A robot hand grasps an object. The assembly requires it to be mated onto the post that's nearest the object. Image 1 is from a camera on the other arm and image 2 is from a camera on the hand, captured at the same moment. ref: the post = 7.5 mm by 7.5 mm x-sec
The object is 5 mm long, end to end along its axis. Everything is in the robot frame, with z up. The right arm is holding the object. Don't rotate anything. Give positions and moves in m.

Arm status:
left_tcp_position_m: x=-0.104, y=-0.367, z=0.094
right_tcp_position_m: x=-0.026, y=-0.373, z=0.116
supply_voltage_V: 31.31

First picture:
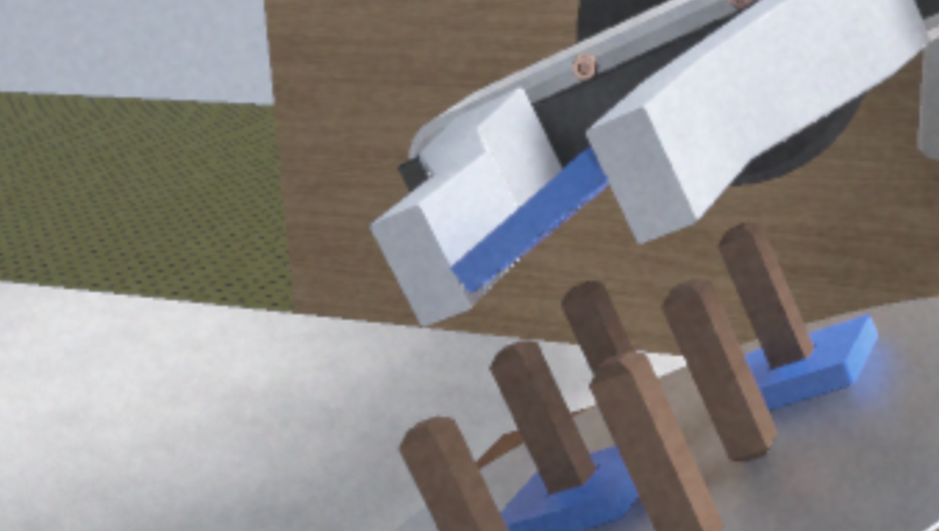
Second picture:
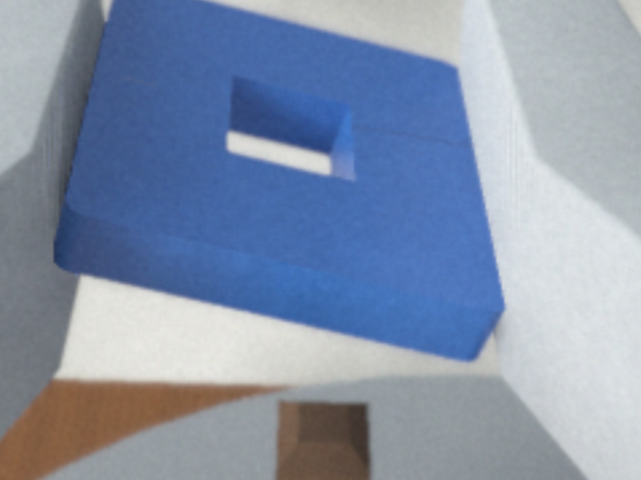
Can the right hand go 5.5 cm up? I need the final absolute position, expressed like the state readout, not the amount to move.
x=-0.026, y=-0.373, z=0.171
